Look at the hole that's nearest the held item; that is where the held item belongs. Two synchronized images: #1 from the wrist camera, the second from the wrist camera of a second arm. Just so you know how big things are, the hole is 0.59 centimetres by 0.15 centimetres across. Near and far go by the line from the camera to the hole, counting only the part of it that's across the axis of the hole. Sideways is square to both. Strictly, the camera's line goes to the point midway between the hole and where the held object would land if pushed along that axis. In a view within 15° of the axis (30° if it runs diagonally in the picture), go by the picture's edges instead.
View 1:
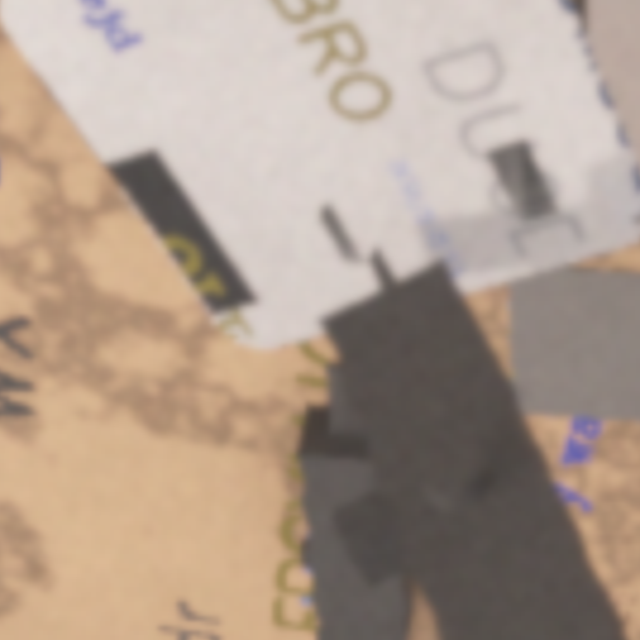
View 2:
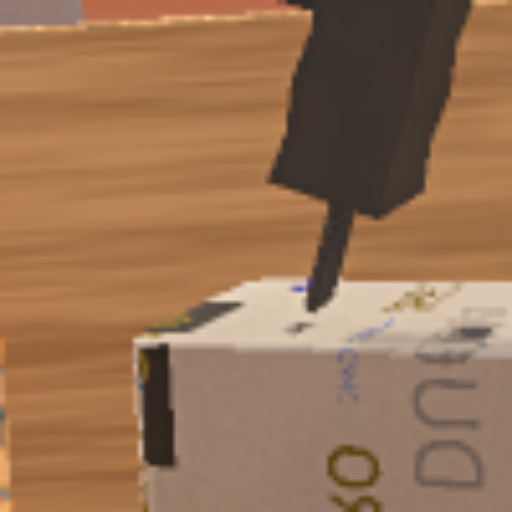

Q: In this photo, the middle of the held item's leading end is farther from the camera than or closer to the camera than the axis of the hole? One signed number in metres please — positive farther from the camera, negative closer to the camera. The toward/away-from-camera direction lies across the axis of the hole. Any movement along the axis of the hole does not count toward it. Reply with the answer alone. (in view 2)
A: -0.004

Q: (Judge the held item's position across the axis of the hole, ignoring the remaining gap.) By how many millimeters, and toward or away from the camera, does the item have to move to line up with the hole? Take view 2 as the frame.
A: 4 mm away from the camera.

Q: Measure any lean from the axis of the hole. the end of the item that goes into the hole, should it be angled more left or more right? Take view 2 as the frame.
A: right

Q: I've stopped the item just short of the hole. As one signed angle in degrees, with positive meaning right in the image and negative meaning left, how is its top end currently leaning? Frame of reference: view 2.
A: 16°

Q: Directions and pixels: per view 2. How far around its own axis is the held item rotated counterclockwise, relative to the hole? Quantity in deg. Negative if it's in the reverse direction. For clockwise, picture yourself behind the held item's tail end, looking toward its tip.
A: -1

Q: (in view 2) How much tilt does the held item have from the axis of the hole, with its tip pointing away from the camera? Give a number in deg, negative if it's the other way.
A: 10

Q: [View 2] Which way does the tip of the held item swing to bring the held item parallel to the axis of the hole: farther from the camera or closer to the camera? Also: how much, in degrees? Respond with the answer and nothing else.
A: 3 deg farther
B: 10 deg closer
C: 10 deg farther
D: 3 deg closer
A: B

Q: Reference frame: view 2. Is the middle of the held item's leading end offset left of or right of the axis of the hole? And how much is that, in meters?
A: 0.002 m right
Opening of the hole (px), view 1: (340, 236)
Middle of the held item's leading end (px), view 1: (385, 274)
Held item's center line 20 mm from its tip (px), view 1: (446, 419)
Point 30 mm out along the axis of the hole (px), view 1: (290, 487)
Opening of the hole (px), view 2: (297, 327)
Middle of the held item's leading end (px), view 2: (317, 304)
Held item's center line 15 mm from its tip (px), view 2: (356, 149)
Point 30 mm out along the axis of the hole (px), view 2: (280, 5)
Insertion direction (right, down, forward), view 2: [0.06, 1.00, 0.06]
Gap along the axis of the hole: 0.003 m
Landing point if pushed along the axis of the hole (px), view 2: (318, 334)
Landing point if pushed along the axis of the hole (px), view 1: (389, 254)

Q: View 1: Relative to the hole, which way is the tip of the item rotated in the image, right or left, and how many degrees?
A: Left, 17 degrees

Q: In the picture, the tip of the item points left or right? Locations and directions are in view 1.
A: left
